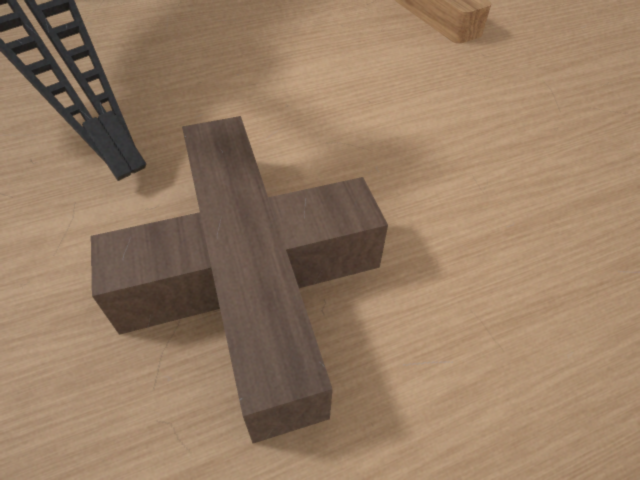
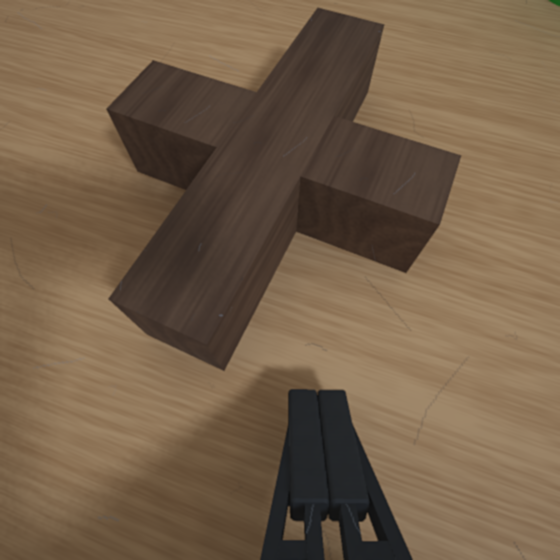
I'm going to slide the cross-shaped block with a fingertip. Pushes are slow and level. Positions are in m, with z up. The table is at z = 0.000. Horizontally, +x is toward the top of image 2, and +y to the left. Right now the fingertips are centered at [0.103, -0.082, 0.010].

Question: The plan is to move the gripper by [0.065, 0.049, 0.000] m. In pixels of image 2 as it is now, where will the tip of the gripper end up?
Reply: [169, 204]

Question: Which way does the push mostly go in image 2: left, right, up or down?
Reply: up

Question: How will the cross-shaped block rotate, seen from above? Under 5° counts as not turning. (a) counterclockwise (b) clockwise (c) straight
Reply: b

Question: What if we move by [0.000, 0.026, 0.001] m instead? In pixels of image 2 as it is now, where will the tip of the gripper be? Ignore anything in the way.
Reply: [221, 397]

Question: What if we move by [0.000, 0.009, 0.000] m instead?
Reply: [284, 397]

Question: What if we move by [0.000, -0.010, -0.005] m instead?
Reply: [351, 400]
